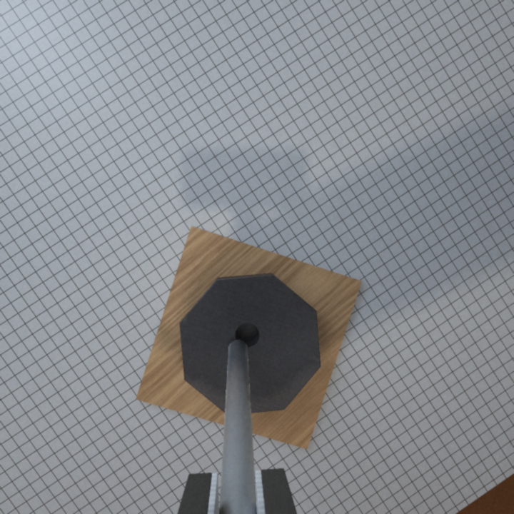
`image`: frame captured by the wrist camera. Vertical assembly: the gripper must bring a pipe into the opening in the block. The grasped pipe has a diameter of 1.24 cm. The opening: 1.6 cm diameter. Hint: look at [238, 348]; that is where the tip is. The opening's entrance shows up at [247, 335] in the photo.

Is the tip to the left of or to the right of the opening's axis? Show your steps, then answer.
Tip at [238, 348], opening at [247, 335]
Gap along the axis ≈ 3.1 mm
Pushed straight in, it lands at [238, 347]
Its miss has a component of 9.3 px to the left
Scale that way ≈ 1.53 px/mm
Offset = 9.3 / 1.53 = 6.1 mm
Final answer: left
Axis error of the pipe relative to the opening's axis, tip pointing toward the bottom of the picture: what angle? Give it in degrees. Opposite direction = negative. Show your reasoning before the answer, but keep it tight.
Tip at [238, 348]
50 mm back along its center line: [238, 392]
If it were straight, that would be at [238, 375]
The difference has a component of 17.4 px toward the bottom of the picture
At about 1.94 px/mm, that's 17.4 / 1.94 = 9.0 mm
Its back end leans asin(9.0 / 50) = 10° that way, so its tip points toward the top of the picture
Final answer: -10
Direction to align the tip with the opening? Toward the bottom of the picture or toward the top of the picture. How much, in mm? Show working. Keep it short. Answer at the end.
Tip at [238, 348], opening at [247, 335]
Gap along the axis ≈ 3.1 mm
Pushed straight in, it lands at [238, 347]
Its miss has a component of 12.1 px toward the bottom of the picture
Scale that way ≈ 1.52 px/mm
Offset = 12.1 / 1.52 = 8.0 mm
Final answer: up, 8.0 mm
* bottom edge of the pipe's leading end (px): [238, 357]
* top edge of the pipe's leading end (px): [238, 339]
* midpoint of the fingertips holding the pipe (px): [237, 505]
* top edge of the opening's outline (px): [247, 323]
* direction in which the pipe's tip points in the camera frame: [-0.05, -0.21, 0.98]
